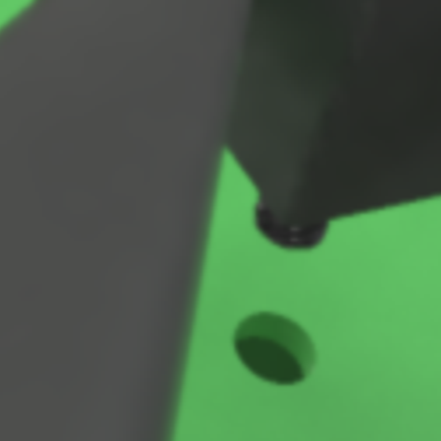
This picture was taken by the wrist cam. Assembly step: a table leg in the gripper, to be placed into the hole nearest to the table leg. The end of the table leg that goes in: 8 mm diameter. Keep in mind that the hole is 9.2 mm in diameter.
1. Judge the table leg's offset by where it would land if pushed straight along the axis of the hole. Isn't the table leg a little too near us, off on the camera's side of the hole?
No
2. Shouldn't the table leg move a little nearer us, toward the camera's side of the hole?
Yes
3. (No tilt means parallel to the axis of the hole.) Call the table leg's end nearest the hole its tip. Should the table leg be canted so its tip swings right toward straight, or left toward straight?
Left
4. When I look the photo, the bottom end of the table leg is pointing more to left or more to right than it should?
right
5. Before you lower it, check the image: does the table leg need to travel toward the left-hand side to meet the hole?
No
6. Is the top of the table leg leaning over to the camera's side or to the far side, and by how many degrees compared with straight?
To the far side, 2 degrees.
